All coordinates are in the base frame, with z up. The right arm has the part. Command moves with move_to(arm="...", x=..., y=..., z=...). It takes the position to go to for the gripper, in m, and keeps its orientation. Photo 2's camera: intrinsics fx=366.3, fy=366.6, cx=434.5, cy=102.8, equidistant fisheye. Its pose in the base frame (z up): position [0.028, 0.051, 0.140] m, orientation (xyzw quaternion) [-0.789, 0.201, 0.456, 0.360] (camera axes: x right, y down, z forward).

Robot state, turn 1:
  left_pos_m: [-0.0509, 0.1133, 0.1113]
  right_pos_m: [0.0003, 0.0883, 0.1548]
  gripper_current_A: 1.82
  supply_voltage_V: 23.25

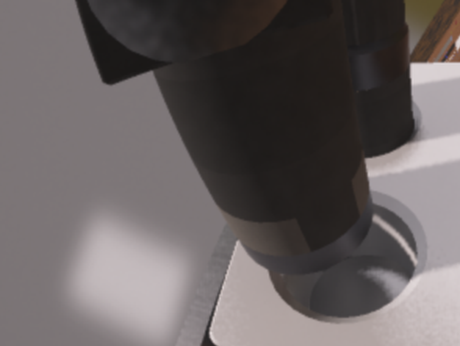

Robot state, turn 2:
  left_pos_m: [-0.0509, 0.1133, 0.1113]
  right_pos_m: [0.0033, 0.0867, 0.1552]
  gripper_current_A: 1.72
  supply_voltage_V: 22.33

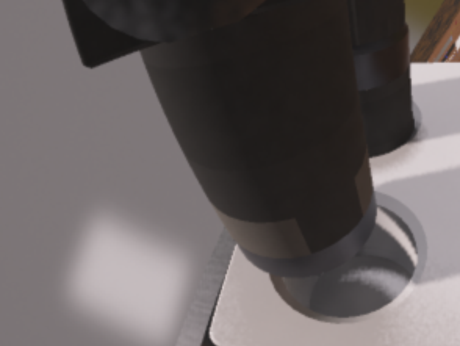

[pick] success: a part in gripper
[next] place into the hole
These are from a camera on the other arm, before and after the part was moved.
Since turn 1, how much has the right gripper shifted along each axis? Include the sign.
[0.0030, -0.0016, 0.0004]
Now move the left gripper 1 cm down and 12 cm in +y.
move_to(arm="left", x=-0.0509, y=0.2333, z=0.1013)
